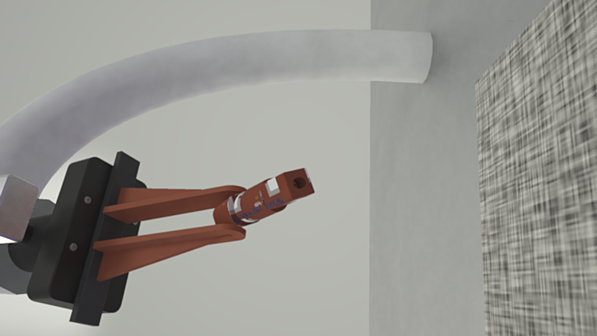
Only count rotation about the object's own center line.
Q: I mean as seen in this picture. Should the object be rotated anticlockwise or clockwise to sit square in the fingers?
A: clockwise

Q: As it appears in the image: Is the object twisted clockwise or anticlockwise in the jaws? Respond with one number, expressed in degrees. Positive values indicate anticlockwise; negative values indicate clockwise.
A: 30
